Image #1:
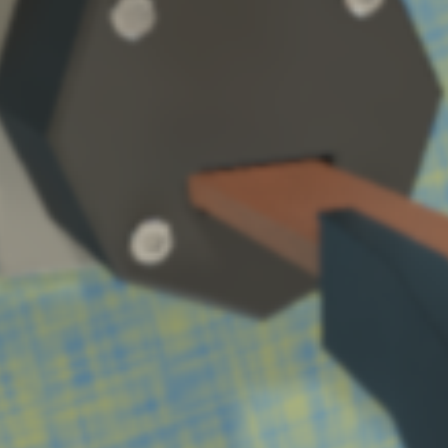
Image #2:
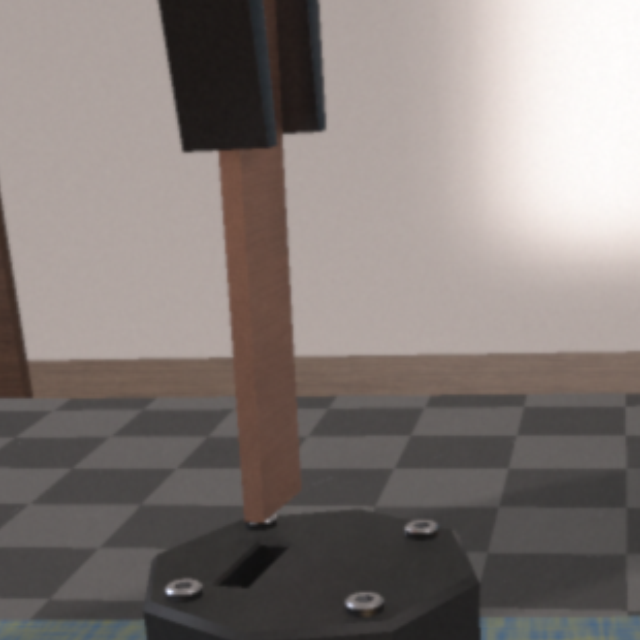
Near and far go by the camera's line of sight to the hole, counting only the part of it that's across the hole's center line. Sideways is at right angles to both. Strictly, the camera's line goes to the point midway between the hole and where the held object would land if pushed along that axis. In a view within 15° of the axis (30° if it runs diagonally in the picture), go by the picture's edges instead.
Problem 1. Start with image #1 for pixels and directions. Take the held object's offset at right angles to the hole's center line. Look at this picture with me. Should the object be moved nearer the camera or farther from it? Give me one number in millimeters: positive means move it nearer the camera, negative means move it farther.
-6.6 mm
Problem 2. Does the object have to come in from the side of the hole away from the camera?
No
